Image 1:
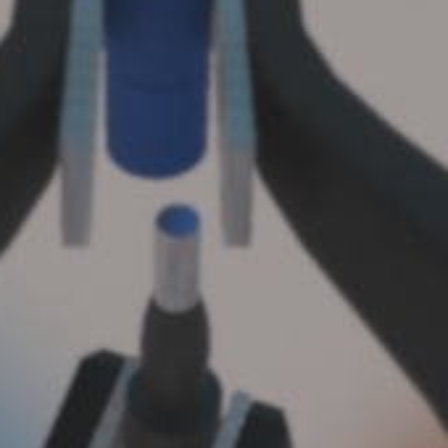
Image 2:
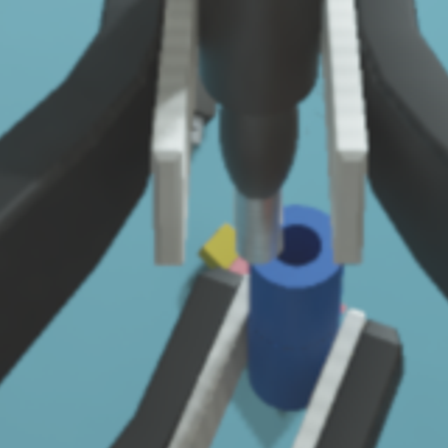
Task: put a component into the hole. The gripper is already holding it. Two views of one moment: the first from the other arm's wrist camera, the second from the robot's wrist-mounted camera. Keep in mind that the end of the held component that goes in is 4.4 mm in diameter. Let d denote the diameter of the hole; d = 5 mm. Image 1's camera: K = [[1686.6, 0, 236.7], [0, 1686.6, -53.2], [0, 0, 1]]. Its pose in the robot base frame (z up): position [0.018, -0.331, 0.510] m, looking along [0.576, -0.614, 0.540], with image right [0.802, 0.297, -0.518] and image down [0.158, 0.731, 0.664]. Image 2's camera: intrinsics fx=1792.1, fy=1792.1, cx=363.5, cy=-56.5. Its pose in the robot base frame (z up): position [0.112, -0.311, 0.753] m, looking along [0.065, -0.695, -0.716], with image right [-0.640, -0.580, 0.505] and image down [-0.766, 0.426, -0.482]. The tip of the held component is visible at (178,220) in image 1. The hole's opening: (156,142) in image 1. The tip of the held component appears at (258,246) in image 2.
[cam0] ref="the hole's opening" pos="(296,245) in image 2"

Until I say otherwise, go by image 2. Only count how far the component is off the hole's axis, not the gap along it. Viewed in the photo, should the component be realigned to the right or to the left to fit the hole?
Right

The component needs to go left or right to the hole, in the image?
Right

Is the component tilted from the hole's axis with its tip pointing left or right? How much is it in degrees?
0 degrees

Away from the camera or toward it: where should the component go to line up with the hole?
Away from it
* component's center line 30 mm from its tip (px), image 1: (173,418)
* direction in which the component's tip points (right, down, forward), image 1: [0.04, -0.78, -0.62]
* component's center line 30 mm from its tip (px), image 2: (259,37)
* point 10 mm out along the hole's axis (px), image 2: (298,184)
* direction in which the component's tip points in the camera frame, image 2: [-0.05, 0.69, 0.72]
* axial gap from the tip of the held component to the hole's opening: 5 mm
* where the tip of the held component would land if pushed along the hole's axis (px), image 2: (257,277)
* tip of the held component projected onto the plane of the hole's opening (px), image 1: (179,180)

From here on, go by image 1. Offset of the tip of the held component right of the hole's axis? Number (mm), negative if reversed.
+2

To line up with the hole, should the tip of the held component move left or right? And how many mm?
left, 2 mm

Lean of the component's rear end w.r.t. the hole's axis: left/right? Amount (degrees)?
0 degrees
